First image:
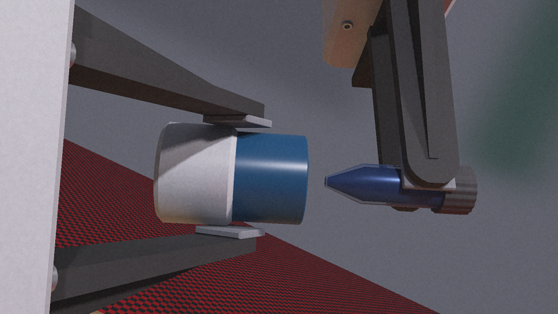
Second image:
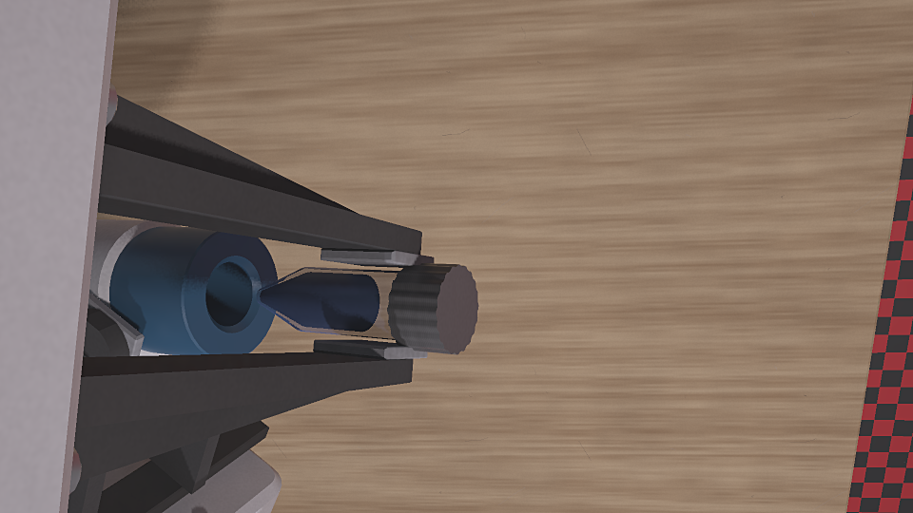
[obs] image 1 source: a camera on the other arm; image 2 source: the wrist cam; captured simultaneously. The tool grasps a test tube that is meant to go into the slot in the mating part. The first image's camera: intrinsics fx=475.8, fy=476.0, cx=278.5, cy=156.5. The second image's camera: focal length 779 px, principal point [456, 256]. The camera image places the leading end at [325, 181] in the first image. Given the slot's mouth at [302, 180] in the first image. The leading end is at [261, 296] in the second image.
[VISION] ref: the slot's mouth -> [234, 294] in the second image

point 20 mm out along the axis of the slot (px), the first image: [362, 183]
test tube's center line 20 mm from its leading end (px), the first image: [385, 185]
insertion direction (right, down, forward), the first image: [-1.00, -0.06, -0.07]
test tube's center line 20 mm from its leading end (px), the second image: [337, 301]
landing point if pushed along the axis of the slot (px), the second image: [234, 294]
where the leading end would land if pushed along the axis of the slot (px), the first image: [302, 180]
